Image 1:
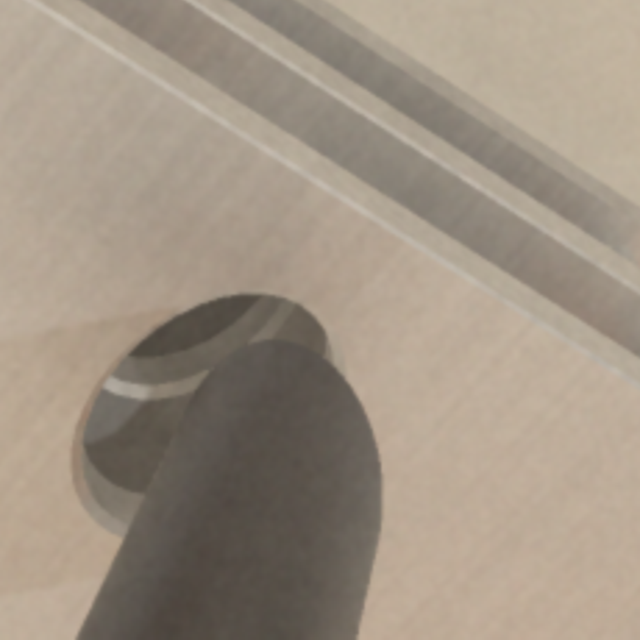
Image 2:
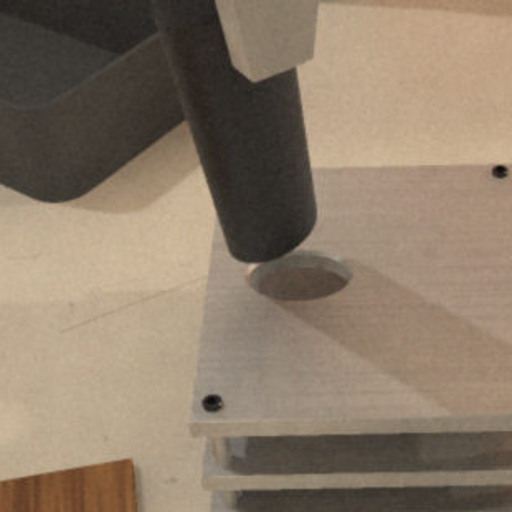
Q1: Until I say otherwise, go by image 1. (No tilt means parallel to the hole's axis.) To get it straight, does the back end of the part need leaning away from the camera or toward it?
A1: Away from the camera
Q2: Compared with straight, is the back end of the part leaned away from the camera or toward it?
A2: Toward the camera
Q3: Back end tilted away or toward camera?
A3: toward
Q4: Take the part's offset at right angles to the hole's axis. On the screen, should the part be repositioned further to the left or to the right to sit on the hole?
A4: It should be repositioned further to the left.
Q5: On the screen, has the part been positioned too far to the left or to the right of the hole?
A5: It has been positioned too far to the right.
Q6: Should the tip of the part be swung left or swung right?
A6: It should be swung left.
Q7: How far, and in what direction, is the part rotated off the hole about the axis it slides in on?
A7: 35 degrees counterclockwise
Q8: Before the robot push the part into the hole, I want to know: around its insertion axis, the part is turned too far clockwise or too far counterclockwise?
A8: Too far counterclockwise
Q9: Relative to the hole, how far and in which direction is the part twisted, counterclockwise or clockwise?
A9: It's twisted 35° counterclockwise.
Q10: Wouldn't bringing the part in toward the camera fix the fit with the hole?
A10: No
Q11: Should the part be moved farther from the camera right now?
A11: Yes
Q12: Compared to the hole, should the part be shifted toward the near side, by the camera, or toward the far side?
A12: Toward the far side, 3 mm.
